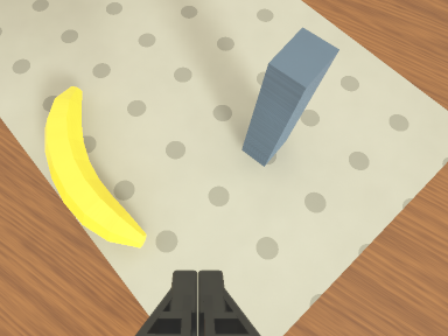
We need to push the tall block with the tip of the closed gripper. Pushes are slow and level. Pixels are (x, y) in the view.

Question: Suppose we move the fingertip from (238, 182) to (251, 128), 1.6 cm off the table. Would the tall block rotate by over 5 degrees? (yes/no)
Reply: yes
